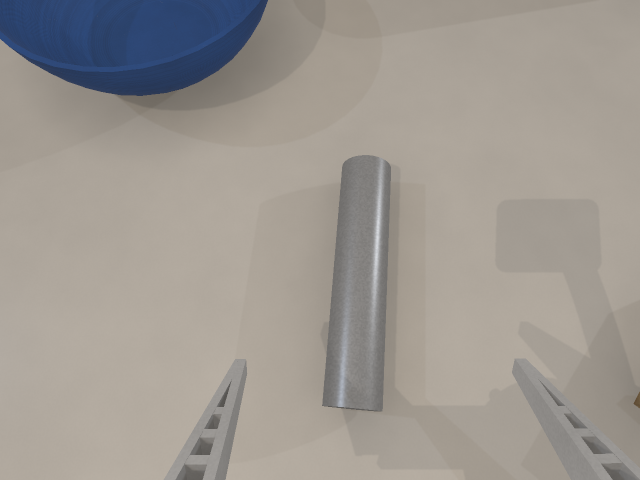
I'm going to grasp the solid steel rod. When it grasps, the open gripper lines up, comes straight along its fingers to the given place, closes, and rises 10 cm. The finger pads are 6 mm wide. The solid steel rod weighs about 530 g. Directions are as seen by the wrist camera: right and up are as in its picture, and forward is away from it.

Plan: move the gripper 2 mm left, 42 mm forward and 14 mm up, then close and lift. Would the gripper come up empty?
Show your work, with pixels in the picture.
Open fingertips: (258, 306) and (467, 306)
Their height above the table: 31 mm
Way in: clear.
Between the pads: nothing. They close 3 mm to the side of it.
Answer: Yes
